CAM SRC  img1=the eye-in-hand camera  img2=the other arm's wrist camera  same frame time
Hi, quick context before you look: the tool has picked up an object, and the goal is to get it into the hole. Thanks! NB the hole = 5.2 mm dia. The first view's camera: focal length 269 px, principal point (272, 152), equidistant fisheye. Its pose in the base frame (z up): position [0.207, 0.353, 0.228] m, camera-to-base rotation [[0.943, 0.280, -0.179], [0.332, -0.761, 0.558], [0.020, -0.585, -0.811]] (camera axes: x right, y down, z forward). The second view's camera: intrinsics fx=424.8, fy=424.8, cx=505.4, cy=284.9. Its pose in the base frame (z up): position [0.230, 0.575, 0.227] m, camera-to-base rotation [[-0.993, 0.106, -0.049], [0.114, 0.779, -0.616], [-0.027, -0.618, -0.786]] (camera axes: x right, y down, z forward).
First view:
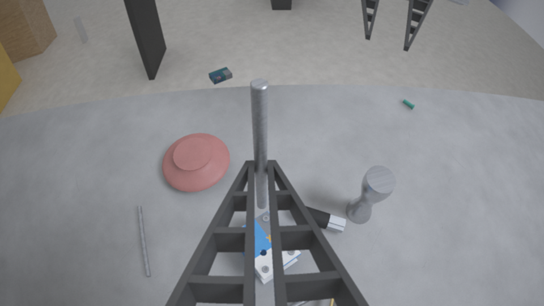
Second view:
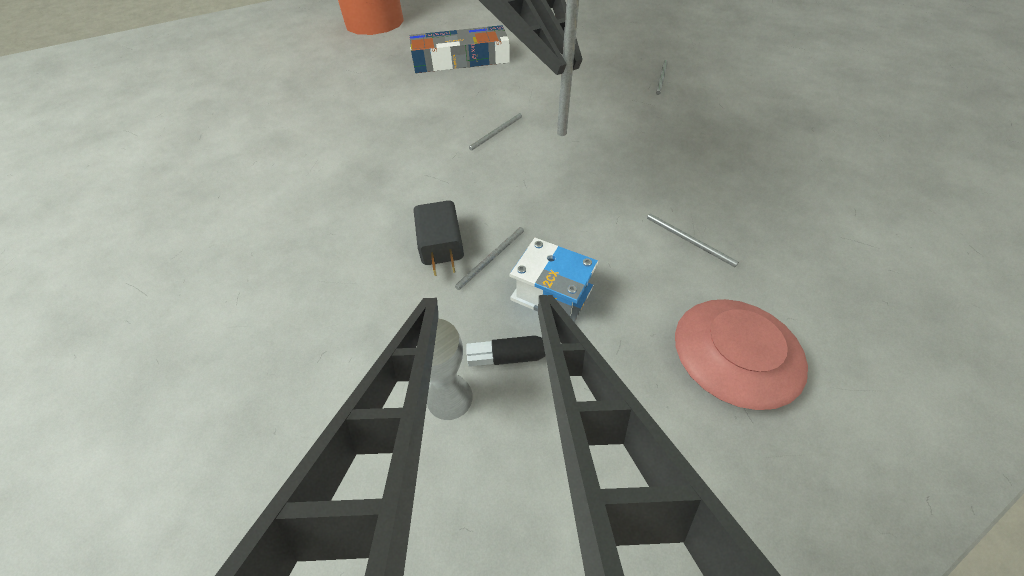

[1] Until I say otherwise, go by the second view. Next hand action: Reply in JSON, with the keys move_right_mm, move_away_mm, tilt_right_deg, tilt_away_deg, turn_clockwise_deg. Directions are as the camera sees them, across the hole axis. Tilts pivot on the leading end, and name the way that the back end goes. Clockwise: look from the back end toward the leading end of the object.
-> {"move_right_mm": 0.0, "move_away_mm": 0.2, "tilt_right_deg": 0, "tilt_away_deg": 0, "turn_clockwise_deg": 0}
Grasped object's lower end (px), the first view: (261, 204)
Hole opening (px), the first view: (263, 252)
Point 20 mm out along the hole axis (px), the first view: (263, 245)
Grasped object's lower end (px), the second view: (561, 133)
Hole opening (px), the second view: (551, 257)
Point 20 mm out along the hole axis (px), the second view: (553, 235)
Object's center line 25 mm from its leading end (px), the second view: (566, 80)
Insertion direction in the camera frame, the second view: [0.03, 0.62, 0.79]
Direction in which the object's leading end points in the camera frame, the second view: [0.03, 0.62, 0.79]
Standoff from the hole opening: 86.9 mm
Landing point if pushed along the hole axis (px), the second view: (551, 258)
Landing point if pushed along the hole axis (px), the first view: (263, 252)
